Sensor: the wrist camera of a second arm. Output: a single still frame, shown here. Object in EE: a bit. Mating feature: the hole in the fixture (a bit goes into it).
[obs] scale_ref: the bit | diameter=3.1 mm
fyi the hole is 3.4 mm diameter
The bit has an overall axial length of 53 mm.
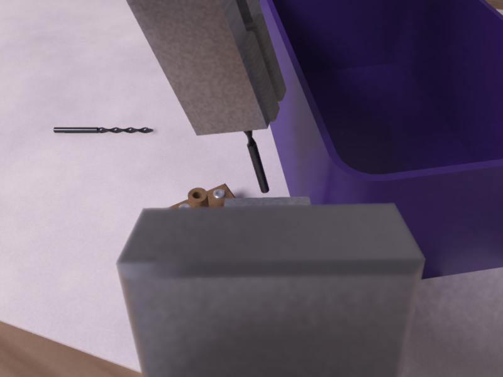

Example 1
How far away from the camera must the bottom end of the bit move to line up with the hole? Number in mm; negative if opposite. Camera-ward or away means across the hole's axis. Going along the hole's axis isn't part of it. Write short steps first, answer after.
Leading end at [265, 190], hole at [197, 194]
Gap along the axis ≈ 4.4 mm
Pushed straight in, it lands at [265, 198]
Its miss has a component of 9.3 px towards the camera
Scale that way ≈ 2.05 px/mm
Offset = 9.3 / 2.05 = 4.5 mm
So: 4.5

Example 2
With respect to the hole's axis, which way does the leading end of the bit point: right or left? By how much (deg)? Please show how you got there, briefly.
Leading end at [265, 190]
20 mm back along its center line: [253, 151]
If it were straight, that would be at [265, 149]
The difference has a component of 12.0 px left
At about 3.08 px/mm, that's 12.0 / 3.08 = 3.9 mm
Its back end leans asin(3.9 / 20) = 11° that way, so its leading end points right
So: 11° right

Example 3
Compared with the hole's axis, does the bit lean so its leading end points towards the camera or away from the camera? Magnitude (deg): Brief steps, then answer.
If it were straight, the bit would be seen about 41° from end-on
It's seen about 41° from end-on
Its back end leans 41 - 41 = 0°
So: 0°

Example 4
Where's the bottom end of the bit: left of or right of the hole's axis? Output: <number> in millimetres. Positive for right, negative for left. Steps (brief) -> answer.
Leading end at [265, 190], hole at [197, 194]
Gap along the axis ≈ 4.4 mm
Pushed straight in, it lands at [265, 198]
Its miss has a component of 67.2 px right
Scale that way ≈ 2.71 px/mm
Offset = 67.2 / 2.71 = 24.8 mm
So: 24.8

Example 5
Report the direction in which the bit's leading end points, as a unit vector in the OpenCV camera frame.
[0.21, 0.63, 0.75]

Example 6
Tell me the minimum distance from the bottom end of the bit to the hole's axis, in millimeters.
25.2
